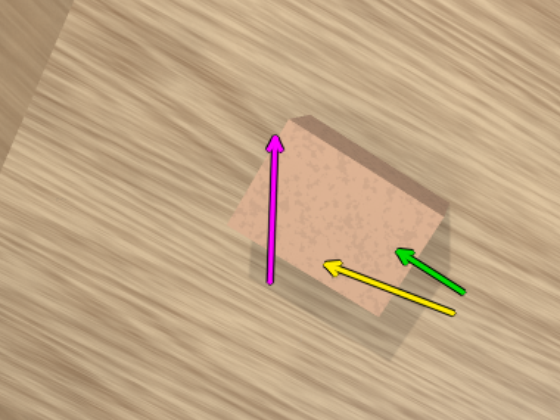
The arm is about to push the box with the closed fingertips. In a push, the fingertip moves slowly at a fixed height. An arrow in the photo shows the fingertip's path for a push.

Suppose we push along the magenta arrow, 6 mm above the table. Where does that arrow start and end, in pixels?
From (270, 282) to (275, 138)

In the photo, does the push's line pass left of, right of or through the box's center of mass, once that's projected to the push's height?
Left of it

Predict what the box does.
It slides, and turns clockwise by about 50° (seen from above).
